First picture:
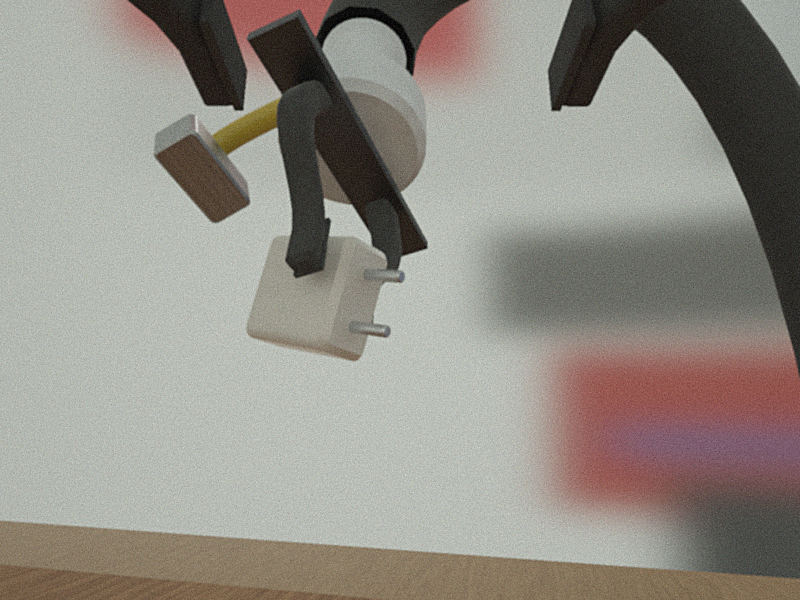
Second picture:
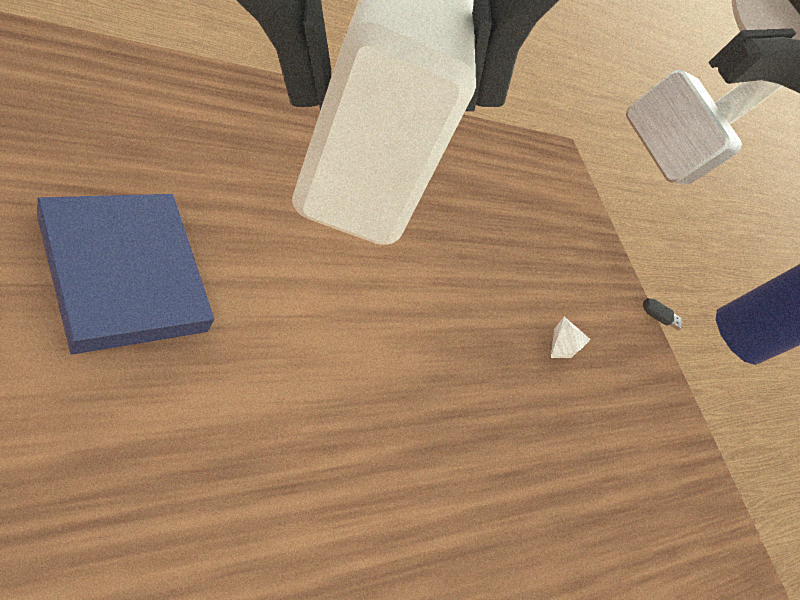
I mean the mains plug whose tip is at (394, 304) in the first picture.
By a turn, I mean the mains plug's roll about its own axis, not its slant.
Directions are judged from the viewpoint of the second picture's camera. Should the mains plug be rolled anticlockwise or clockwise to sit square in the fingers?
anticlockwise
